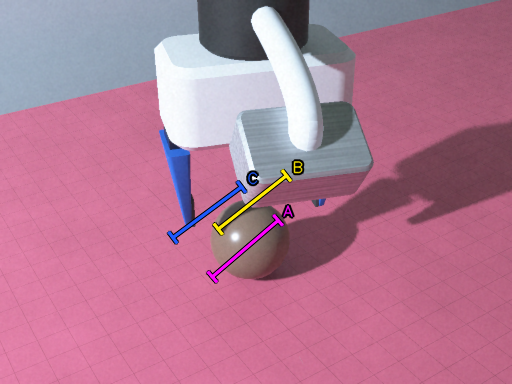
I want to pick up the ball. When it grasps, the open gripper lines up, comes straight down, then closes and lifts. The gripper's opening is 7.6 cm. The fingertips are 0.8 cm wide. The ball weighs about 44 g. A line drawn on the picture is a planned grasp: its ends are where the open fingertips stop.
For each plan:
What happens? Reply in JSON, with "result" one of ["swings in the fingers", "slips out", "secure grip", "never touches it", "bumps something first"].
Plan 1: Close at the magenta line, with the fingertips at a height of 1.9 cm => {"result": "secure grip"}
